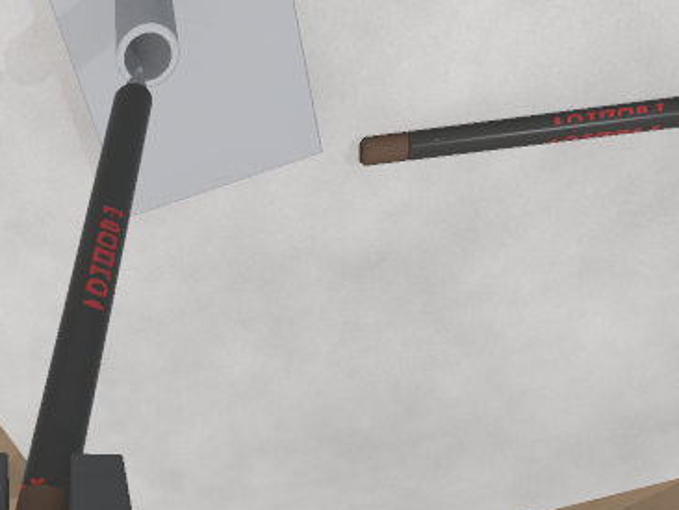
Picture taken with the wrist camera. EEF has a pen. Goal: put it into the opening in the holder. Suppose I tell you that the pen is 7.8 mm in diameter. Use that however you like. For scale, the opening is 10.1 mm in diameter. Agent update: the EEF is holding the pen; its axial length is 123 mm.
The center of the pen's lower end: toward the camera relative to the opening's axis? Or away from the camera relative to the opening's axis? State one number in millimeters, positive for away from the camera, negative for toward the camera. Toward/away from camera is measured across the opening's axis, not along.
0

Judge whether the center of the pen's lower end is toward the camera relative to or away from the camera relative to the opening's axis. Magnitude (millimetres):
0 mm

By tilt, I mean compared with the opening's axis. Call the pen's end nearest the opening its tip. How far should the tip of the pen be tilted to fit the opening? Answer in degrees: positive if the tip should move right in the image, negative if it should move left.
-8.7°

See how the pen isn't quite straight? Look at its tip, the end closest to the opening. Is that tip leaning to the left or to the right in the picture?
Right

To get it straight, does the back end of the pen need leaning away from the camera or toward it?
Toward the camera

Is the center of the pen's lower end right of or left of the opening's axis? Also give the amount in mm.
left, 2 mm

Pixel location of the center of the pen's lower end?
(140, 68)

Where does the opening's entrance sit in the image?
(147, 56)

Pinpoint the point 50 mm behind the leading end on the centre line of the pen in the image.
(106, 221)

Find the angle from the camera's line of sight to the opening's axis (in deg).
21.3°

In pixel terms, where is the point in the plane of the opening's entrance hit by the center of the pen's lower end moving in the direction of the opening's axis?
(139, 56)

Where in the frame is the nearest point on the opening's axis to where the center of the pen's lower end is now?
(148, 69)

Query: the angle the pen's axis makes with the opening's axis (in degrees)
11.3°
